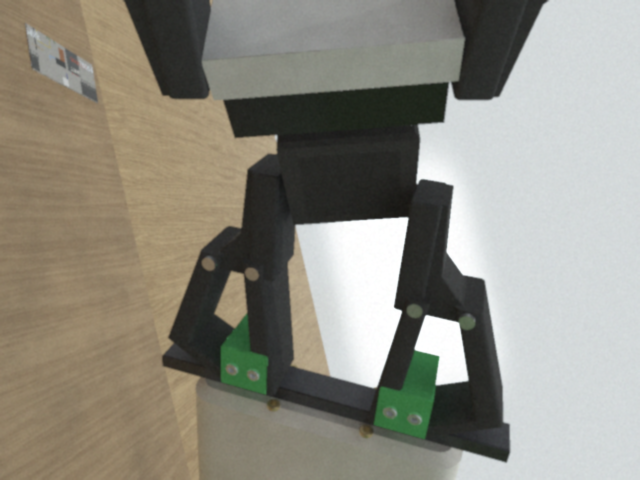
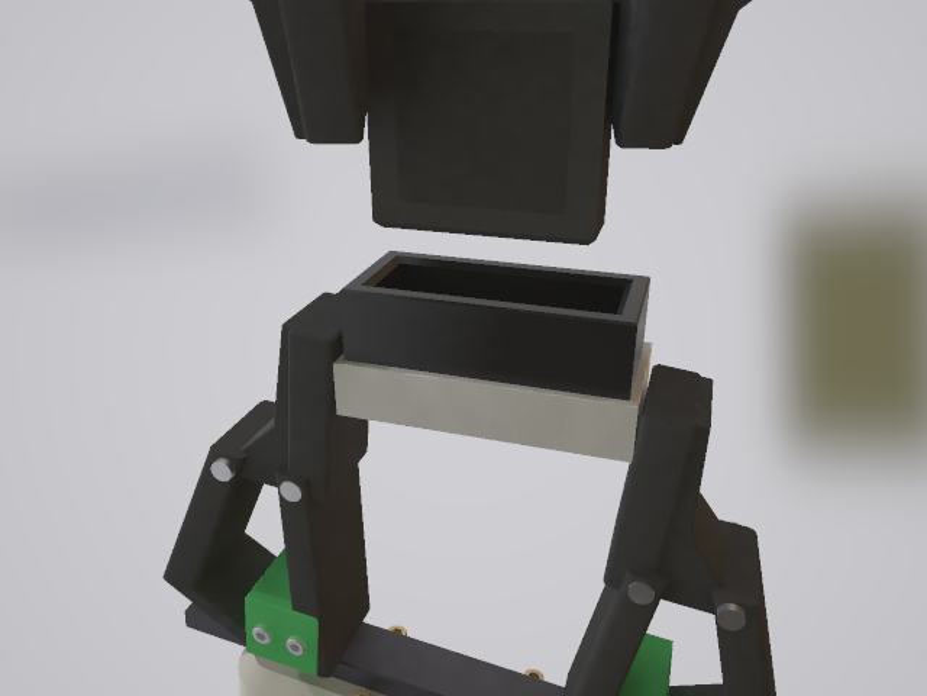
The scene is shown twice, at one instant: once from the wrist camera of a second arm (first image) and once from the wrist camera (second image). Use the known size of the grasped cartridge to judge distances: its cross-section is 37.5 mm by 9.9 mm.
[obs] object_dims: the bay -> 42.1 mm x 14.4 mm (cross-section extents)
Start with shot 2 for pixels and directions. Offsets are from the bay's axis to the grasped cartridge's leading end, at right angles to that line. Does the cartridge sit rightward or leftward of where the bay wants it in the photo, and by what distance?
Leftward, 2 mm

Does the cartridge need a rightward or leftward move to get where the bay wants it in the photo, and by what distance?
Rightward, 2 mm
